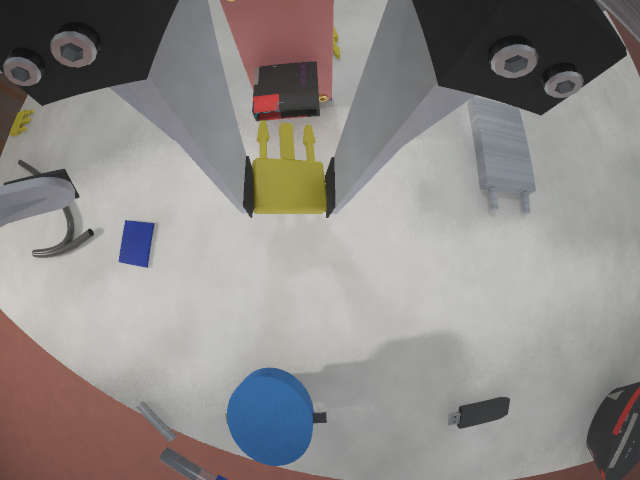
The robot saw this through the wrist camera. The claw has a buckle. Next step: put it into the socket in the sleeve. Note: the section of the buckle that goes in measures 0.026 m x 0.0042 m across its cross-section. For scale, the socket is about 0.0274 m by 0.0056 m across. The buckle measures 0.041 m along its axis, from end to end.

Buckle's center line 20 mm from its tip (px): (287, 164)

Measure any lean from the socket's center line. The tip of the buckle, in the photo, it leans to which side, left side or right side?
left
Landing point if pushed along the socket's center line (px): (285, 114)

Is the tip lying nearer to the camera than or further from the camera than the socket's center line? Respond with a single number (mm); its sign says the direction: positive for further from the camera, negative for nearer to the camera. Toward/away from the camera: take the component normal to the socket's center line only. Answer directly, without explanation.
0.3
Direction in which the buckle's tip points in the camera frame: [-0.09, -0.98, 0.16]
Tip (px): (285, 124)

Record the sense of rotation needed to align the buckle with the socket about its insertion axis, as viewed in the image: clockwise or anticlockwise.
anticlockwise

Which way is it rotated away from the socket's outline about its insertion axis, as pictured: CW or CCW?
CW
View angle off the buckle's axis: 57°

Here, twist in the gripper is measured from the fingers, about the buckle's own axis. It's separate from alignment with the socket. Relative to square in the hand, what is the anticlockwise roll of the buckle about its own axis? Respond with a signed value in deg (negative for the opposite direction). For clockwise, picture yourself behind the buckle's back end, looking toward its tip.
-15
